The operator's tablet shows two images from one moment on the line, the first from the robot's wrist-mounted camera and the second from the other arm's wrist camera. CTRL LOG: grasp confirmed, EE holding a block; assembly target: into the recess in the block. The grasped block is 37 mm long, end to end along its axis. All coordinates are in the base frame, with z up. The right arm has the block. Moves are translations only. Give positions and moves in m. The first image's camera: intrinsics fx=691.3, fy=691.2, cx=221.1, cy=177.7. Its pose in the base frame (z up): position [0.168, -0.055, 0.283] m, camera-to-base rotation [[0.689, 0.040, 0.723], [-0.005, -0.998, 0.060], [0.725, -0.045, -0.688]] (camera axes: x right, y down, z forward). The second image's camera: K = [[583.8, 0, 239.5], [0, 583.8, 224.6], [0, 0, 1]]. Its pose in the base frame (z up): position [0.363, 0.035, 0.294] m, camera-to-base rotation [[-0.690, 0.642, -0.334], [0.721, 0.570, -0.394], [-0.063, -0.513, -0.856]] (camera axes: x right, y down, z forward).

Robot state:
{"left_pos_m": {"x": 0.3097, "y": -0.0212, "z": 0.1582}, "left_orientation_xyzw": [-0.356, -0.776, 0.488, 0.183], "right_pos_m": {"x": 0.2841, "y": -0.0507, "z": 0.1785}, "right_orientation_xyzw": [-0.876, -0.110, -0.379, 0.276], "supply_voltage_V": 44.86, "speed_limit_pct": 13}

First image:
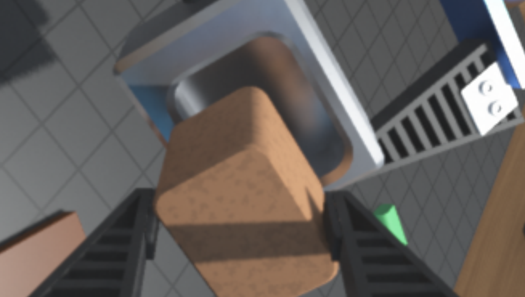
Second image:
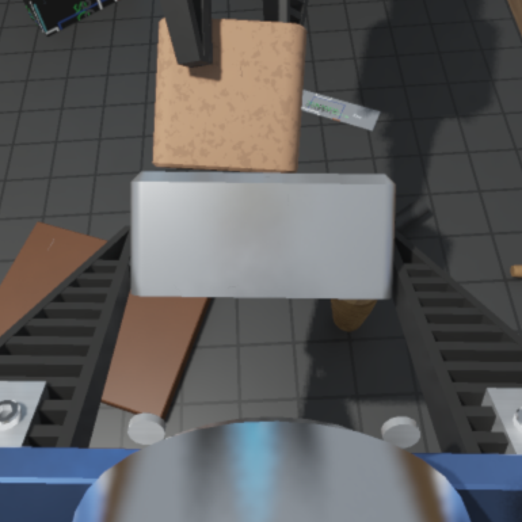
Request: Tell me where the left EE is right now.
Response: {"x": 0.3097, "y": -0.0212, "z": 0.1582}
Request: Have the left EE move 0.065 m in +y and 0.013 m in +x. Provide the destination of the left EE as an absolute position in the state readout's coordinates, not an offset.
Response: {"x": 0.3227, "y": 0.0438, "z": 0.1582}
